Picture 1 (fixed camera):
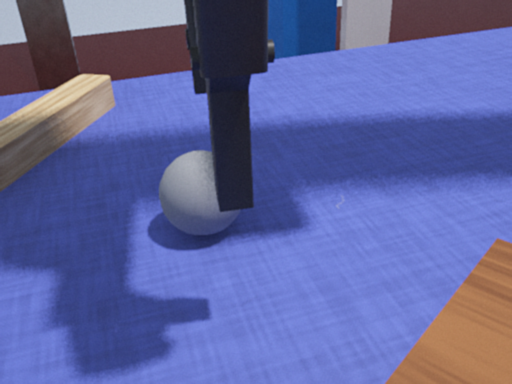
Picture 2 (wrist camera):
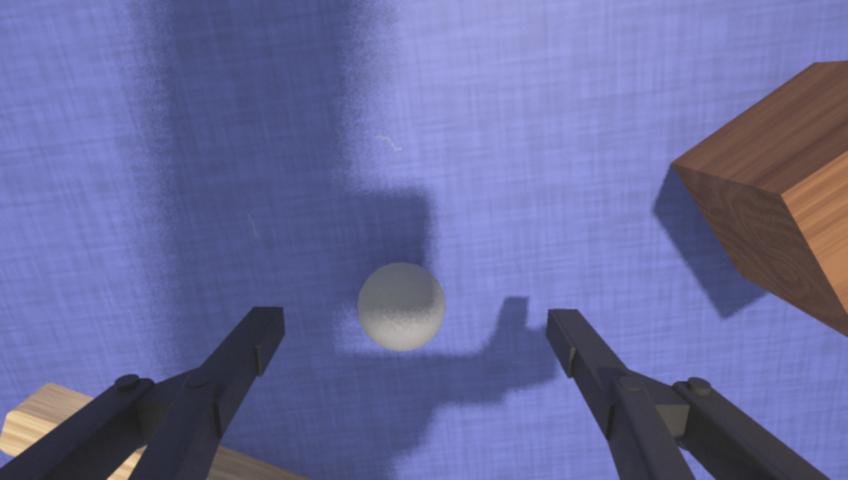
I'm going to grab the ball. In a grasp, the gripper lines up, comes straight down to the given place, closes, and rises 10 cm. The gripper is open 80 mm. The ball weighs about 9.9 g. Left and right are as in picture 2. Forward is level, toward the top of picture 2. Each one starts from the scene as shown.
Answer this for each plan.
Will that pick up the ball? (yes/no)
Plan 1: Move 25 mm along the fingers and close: yes
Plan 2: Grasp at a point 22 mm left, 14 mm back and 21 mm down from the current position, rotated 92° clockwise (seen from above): no
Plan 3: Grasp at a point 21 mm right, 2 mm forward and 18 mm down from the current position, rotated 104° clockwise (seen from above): no
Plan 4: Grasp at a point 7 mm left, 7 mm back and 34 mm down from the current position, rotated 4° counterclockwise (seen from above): yes
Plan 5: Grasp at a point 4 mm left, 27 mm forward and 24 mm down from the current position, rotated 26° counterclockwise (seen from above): no
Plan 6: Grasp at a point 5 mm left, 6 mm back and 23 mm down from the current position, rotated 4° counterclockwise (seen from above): yes
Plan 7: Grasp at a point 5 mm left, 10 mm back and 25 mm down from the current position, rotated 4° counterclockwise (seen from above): yes
